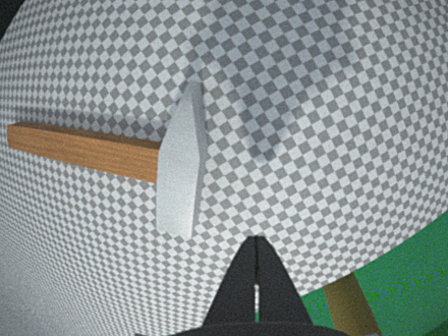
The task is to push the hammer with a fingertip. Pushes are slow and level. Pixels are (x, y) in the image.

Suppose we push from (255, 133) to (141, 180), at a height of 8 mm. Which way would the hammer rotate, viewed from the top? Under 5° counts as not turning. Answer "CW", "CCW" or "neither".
neither

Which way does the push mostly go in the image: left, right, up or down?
left
